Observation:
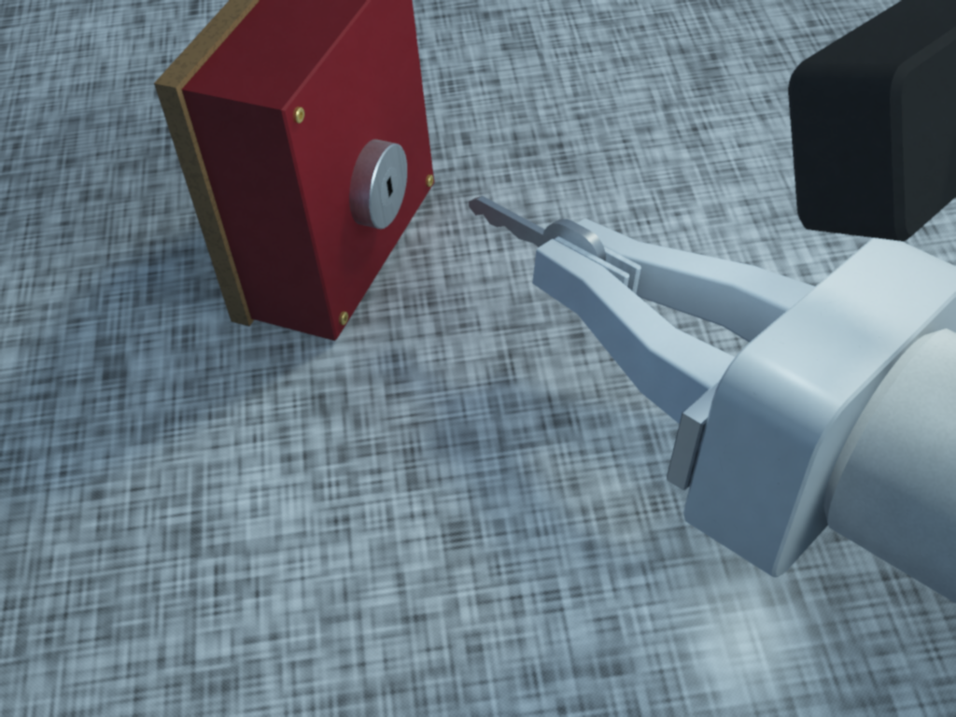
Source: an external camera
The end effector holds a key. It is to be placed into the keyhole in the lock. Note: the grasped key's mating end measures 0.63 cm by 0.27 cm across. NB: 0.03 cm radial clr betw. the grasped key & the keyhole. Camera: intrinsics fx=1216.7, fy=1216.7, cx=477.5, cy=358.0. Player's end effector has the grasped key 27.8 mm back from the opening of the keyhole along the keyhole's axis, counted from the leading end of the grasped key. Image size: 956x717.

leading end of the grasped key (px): (471, 202)
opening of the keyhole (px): (389, 186)
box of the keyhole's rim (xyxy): [386, 175, 393, 198]
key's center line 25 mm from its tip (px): (535, 236)
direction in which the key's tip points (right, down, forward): [-0.75, -0.47, 0.47]
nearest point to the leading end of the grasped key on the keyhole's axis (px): (471, 205)
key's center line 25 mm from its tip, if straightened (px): (549, 219)
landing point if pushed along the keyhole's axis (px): (389, 184)

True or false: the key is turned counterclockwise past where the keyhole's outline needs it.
False

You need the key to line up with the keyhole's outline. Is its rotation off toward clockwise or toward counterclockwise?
It's off toward clockwise.

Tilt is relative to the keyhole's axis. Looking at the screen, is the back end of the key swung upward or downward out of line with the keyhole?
downward

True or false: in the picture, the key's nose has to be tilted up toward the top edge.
False

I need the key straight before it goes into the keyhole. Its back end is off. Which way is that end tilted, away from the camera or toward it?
Toward the camera.

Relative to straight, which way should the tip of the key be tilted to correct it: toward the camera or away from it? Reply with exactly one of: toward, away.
toward
